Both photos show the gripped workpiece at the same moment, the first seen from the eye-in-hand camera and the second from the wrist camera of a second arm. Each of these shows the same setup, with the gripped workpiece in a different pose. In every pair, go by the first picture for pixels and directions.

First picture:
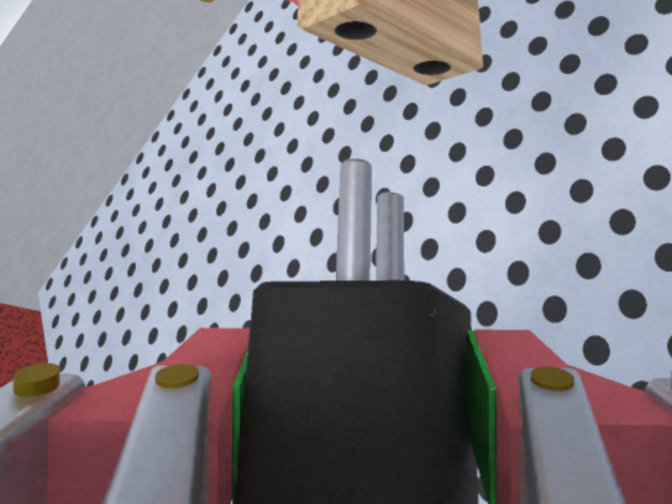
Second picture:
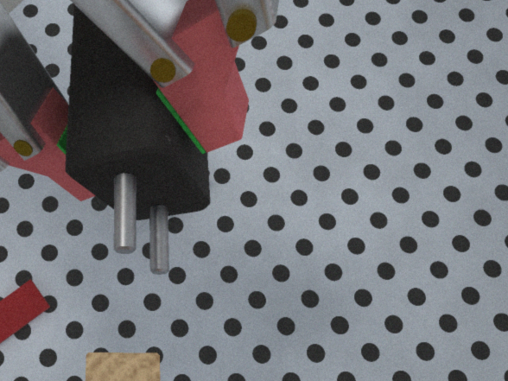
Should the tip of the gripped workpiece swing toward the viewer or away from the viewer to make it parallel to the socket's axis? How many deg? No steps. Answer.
toward, 1 degree

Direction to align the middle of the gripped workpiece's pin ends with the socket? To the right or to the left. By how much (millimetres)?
right, 3.5 mm

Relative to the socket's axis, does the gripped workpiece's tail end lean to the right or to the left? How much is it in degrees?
left, 1 degree

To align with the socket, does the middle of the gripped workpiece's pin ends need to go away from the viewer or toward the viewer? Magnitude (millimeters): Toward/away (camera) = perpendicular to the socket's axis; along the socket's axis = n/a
toward, 2.5 mm
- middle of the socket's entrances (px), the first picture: [396, 50]

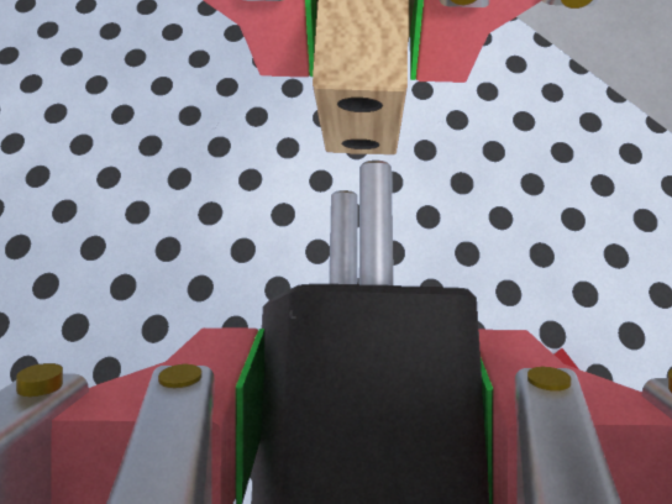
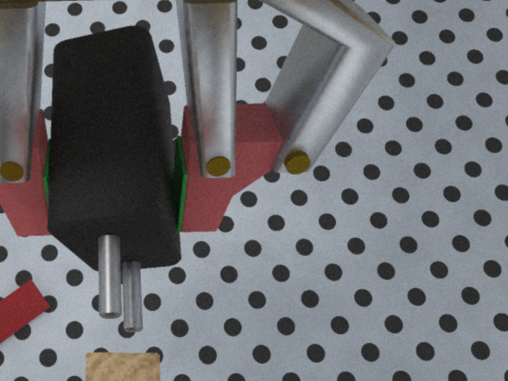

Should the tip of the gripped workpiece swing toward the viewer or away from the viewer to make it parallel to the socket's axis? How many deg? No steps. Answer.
0 degrees

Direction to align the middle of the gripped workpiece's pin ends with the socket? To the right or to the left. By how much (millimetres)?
left, 0.1 mm

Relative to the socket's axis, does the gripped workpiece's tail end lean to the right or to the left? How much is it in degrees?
right, 2 degrees

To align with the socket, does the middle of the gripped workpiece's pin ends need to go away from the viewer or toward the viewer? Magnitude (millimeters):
toward, 2.3 mm
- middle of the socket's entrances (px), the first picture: [360, 126]

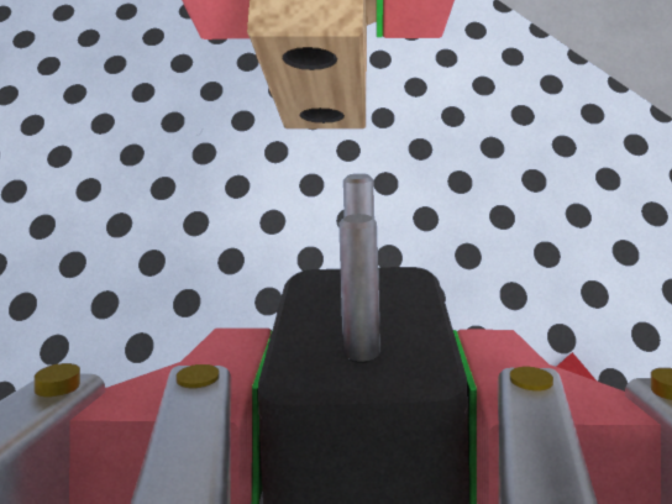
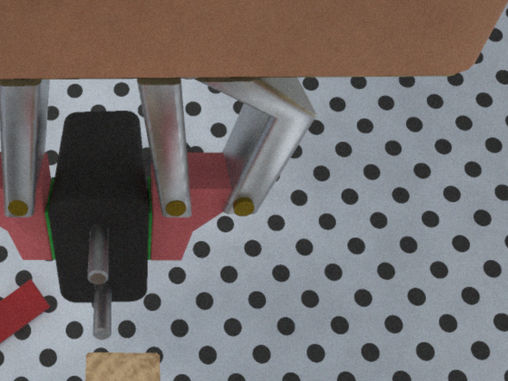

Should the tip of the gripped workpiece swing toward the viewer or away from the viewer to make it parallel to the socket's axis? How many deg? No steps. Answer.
away, 29 degrees

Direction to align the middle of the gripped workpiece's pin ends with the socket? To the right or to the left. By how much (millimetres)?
left, 5.6 mm

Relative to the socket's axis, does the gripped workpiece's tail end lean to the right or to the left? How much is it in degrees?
right, 3 degrees

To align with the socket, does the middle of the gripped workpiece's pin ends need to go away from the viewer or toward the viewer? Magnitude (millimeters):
toward, 6.9 mm
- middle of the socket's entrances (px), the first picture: [316, 90]
